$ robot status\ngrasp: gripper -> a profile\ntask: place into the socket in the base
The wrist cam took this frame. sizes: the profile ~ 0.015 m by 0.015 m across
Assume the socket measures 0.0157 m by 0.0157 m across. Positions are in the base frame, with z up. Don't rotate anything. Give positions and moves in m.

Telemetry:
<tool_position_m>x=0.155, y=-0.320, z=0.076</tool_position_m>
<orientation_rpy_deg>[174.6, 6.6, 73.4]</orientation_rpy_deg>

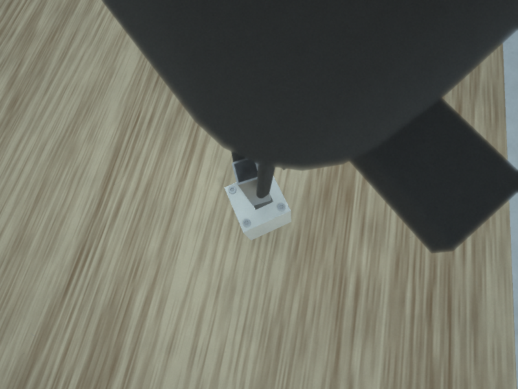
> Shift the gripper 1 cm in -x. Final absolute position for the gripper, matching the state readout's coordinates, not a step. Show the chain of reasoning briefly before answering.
Now at x=0.155, y=-0.320, z=0.076
Move by x=-0.010, y=0.000, z=0.000
x: 0.155 - 0.010 = 0.145
y: -0.320 + 0.000 = -0.320
z: 0.076 + 0.000 = 0.076
=> x=0.145, y=-0.320, z=0.076
